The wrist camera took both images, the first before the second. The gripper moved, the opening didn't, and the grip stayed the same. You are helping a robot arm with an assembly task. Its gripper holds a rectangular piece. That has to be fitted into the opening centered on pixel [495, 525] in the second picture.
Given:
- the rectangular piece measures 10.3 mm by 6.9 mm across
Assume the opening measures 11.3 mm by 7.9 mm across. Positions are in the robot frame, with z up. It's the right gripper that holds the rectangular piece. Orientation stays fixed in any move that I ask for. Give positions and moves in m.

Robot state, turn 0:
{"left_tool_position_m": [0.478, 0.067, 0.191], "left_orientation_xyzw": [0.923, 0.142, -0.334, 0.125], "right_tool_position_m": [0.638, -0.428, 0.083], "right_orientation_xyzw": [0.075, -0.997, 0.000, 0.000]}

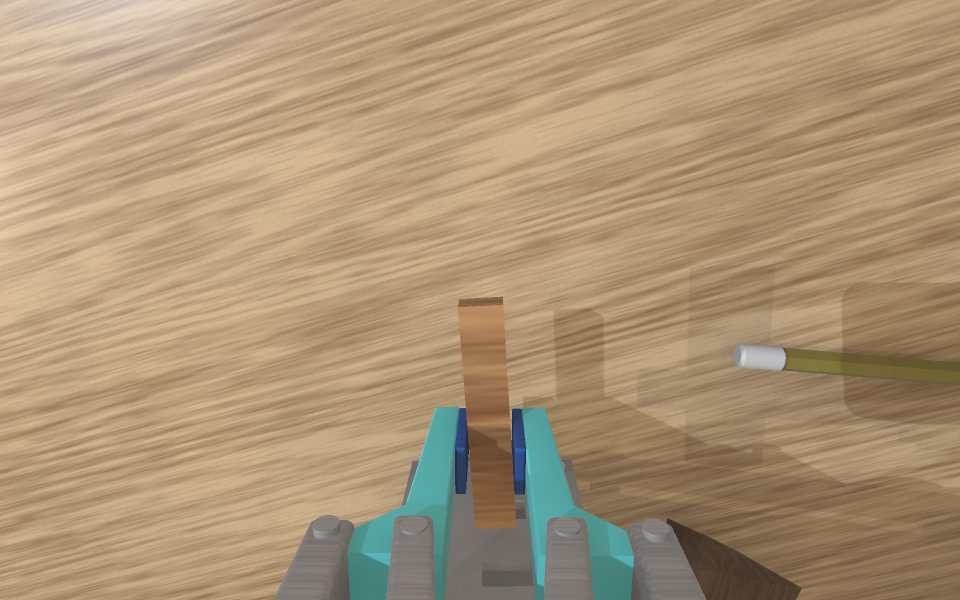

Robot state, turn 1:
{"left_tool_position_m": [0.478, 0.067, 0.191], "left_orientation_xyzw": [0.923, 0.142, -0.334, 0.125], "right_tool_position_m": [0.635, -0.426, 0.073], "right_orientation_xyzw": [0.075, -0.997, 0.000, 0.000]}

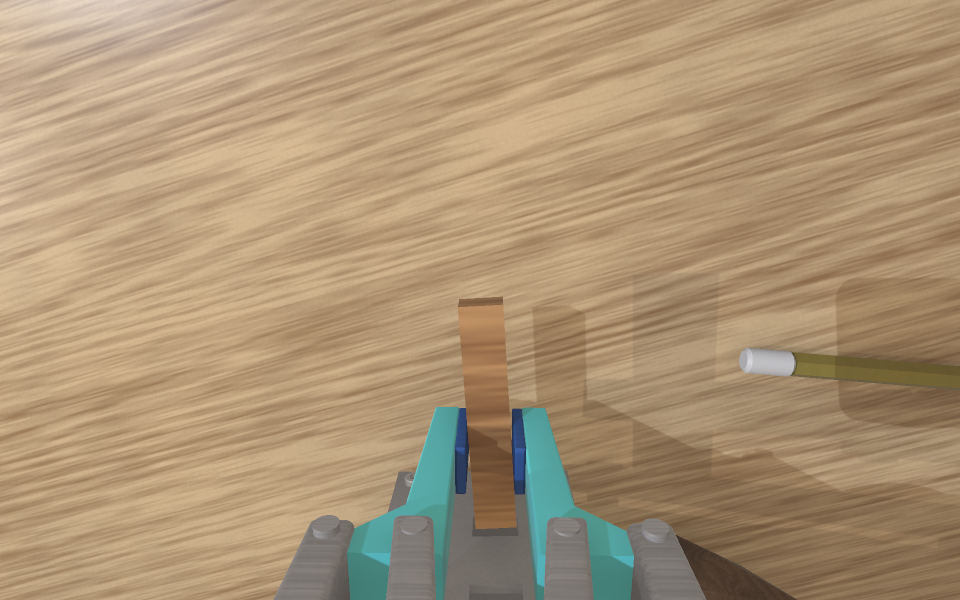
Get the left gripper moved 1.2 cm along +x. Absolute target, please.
[0.490, 0.067, 0.191]
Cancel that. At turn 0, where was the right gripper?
[0.638, -0.428, 0.083]
